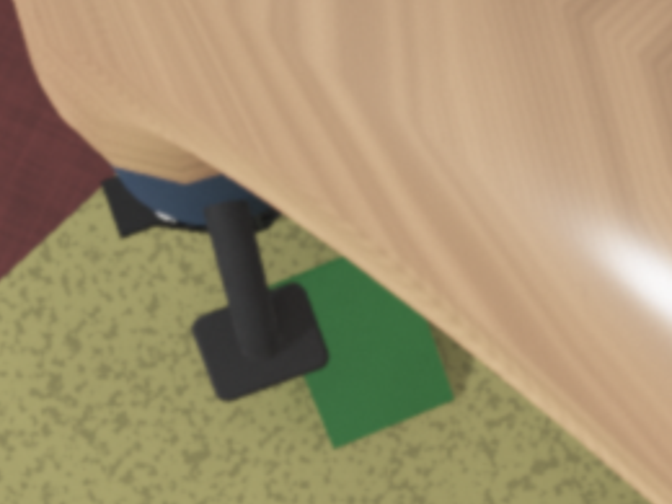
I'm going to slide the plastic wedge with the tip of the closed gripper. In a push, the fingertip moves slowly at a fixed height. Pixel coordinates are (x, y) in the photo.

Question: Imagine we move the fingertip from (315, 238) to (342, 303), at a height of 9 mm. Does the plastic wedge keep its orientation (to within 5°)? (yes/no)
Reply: yes
